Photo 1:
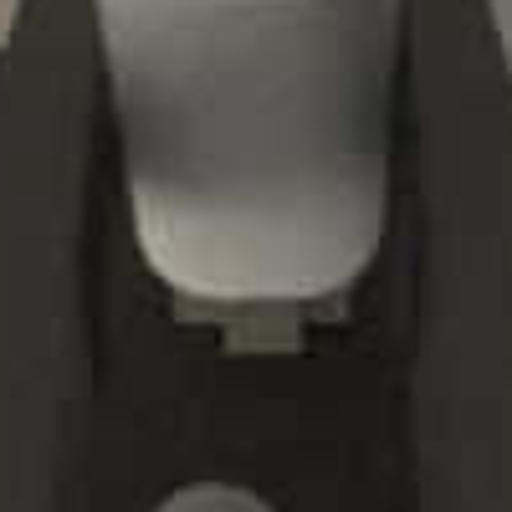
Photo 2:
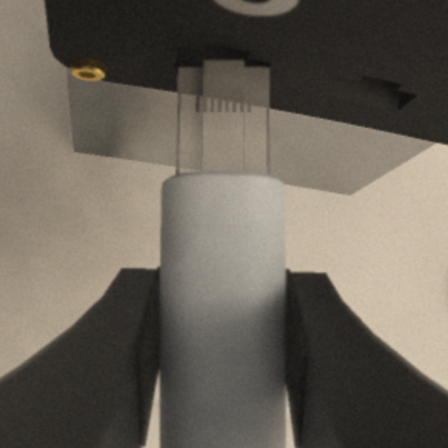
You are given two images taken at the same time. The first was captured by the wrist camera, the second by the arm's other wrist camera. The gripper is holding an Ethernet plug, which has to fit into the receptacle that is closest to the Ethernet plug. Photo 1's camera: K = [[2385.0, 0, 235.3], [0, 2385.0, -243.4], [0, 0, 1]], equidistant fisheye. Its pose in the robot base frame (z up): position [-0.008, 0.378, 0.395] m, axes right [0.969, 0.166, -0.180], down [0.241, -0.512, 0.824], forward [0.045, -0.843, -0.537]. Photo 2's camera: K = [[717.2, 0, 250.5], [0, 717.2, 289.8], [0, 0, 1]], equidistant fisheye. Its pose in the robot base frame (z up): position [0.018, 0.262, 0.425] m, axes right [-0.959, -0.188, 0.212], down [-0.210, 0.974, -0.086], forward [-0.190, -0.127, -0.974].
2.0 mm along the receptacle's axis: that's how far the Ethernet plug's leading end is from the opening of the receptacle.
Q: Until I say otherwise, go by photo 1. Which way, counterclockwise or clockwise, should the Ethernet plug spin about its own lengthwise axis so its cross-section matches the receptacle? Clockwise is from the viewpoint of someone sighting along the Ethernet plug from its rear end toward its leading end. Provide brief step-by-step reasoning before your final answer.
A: Across its leading end, its midline runs from [179, 279] to [347, 278]
Matched to the receptacle, that would run from [180, 265] to [346, 292]
So it's rolled about 10° counterclockwise
So: clockwise
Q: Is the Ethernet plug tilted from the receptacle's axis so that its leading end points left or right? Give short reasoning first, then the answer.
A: Leading end at [263, 279]
30 mm back along its center line: [255, 101]
If it were straight, that would be at [313, 105]
The difference has a component of 57.4 px left
At about 17.33 px/mm, that's 57.4 / 17.33 = 3.3 mm
Its rear end leans asin(3.3 / 30) = 6° that way, so its leading end points right
So: right
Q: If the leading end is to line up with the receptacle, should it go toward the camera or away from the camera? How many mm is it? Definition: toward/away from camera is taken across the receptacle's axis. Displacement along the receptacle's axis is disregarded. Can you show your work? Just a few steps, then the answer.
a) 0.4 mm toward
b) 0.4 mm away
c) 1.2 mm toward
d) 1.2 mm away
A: Photo 1: leading end at [263, 279], receptacle at [268, 274]
Photo 2: leading end at [223, 75], receptacle at [221, 65]
Let g be the gap along the axis, d the offset away from photo 1's camera, and s the offset to the right in photo 1
s ≈ -0.3 mm
In photo 1 it looks -0.4 mm out along the axis: 0.35 g + 0.94 d = -0.4
In photo 2 it looks 1.4 mm out along the axis: 0.91 g + 0.4 d - 0.09 s = 1.4
Solving: g = 2.0 mm, d = -1.2 mm
So: d
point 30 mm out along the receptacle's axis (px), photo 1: [319, 102]
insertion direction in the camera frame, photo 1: [-0.09, 0.53, 0.84]
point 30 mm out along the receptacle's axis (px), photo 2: [192, 285]
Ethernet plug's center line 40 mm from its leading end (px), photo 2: [222, 383]
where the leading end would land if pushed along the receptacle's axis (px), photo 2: [225, 62]
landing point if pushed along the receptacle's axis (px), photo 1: [260, 288]
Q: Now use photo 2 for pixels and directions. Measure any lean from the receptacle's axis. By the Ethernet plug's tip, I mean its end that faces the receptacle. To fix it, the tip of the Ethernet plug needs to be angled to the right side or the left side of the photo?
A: It needs to be angled to the right side.
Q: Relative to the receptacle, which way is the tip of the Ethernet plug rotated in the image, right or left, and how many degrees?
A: Left, 6 degrees
